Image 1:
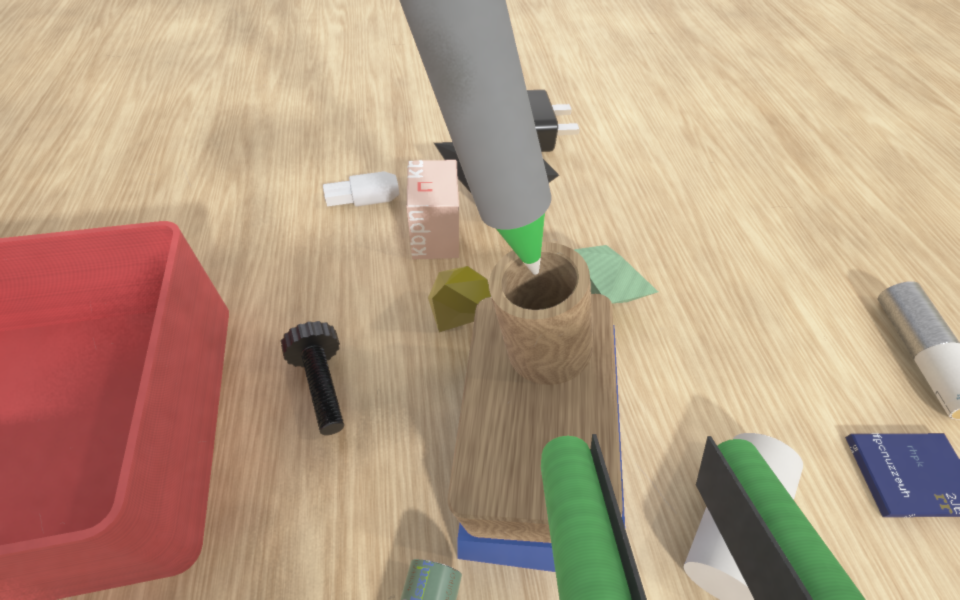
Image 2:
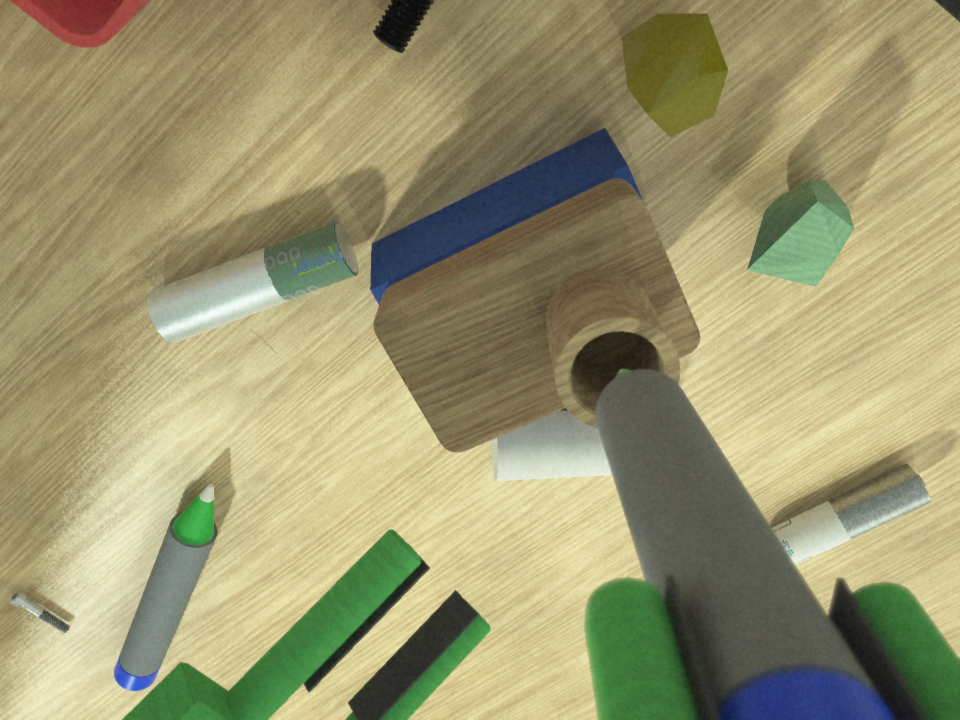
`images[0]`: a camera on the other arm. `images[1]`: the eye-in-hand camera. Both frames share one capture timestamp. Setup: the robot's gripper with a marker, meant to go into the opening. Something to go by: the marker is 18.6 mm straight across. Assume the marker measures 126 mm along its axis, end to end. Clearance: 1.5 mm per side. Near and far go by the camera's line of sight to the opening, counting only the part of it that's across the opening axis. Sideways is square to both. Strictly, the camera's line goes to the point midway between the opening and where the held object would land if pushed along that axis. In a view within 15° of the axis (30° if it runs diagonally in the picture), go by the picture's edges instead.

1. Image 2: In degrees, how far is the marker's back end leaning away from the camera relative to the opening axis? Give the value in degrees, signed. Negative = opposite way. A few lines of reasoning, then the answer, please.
If it were straight, the marker would be seen about 26° from end-on
It's seen about 21° from end-on
Its back end leans 26 - 21 = 5° closer to the camera, so its leading end points farther from the camera
So: -5
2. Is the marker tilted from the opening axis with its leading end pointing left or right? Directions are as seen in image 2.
Left
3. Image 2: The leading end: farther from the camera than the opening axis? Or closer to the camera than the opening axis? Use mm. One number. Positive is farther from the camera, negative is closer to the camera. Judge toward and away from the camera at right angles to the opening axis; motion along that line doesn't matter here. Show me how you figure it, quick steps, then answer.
Image 2: leading end at [622, 372], opening at [617, 375]
Image 1: leading end at [535, 272], opening at [538, 278]
Let g be the gap along the axis, d the offset away from image 2's camera, and s the offset to the right in image 2
s ≈ 1.3 mm
In image 2 it looks -0.2 mm out along the axis: 0.44 g + 0.9 d - 0.01 s = -0.2
In image 1 it looks 1.9 mm out along the axis: 0.65 g - 0.2 d + 0.73 s = 1.9
Solving: g = 1.2 mm, d = -0.8 mm
So: -0.8
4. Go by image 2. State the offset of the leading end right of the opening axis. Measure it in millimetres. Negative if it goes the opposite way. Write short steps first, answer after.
Leading end at [622, 372], opening at [617, 375]
Gap along the axis ≈ 1.2 mm
Pushed straight in, it lands at [621, 370]
Its miss has a component of 5.7 px right
Scale that way ≈ 4.37 px/mm
Offset = 5.7 / 4.37 = 1.3 mm
So: 1.3
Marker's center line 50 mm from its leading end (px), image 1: [488, 115]
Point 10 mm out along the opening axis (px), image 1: [534, 254]
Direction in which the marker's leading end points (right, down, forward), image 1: [0.28, 0.64, 0.71]
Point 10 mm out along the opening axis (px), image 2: [624, 394]
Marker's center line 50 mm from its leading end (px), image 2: [666, 466]
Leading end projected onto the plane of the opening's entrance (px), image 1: [536, 274]
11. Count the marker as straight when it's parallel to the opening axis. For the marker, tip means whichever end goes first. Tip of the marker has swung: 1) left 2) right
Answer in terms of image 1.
2
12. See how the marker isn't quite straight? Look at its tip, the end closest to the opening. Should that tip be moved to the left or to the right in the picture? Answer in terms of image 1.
Left
